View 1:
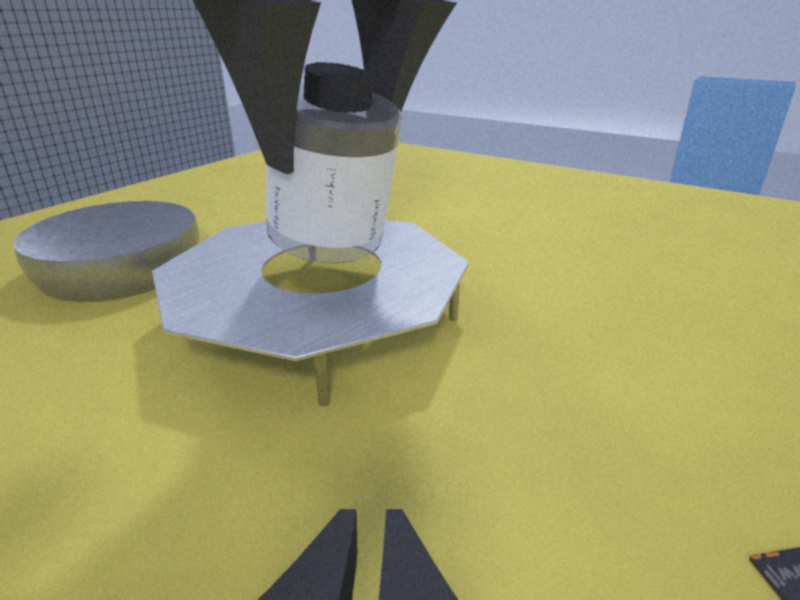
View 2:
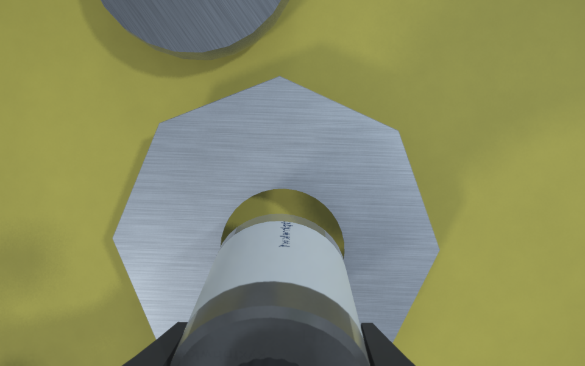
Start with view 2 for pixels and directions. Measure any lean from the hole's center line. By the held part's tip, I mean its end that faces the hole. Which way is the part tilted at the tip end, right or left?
Left

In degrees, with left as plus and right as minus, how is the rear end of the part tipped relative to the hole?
-3°

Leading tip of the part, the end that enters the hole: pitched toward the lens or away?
Toward the lens

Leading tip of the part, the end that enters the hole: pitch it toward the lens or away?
Away

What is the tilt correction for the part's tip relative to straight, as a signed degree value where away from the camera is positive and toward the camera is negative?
+11°

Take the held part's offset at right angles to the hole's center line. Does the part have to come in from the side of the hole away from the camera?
Yes

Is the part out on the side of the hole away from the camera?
Yes
